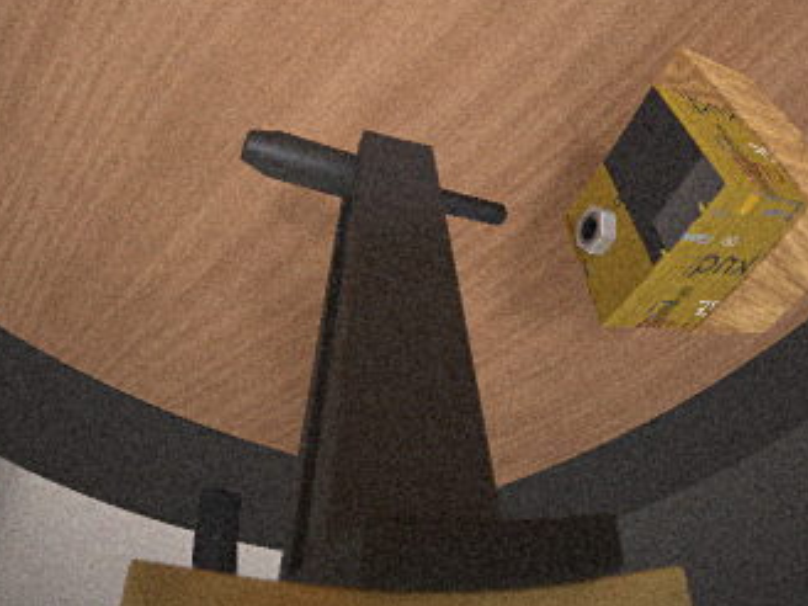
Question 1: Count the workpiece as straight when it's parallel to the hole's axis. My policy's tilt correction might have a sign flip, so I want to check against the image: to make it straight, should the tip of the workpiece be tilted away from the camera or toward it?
The tip should be tilted toward the camera.

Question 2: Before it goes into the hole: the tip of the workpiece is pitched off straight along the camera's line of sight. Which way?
Away from the lens

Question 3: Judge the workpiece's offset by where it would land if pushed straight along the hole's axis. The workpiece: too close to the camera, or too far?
Too far
